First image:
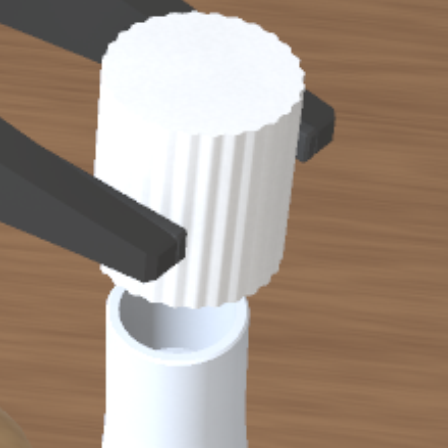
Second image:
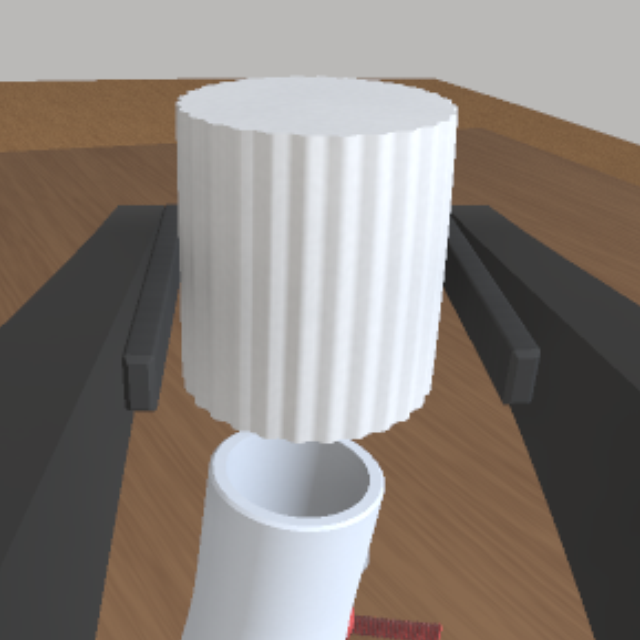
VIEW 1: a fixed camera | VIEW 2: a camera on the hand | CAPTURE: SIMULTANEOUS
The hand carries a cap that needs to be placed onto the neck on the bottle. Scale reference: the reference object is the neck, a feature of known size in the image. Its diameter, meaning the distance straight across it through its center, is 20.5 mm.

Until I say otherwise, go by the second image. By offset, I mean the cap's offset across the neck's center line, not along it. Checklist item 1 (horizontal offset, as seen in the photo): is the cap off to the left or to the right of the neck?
Left
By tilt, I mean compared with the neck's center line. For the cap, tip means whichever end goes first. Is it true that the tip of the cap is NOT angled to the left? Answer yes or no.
yes
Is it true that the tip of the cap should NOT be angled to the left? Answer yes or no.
no
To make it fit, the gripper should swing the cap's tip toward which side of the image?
Left
